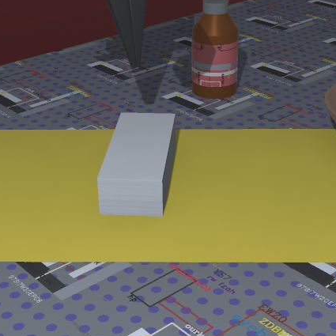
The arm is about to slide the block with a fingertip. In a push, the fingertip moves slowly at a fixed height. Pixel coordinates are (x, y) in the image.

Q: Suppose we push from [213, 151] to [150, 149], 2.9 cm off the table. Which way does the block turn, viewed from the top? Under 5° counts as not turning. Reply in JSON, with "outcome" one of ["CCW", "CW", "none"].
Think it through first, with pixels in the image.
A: In the image, it goes mostly left.
The center of mass is at [140, 160]. Projected to the push's height, it's at [139, 149].
The push's line passes through the center of mass.
Pushing left, through the center of mass, slides it with almost no turn.
Answer: {"outcome": "none"}
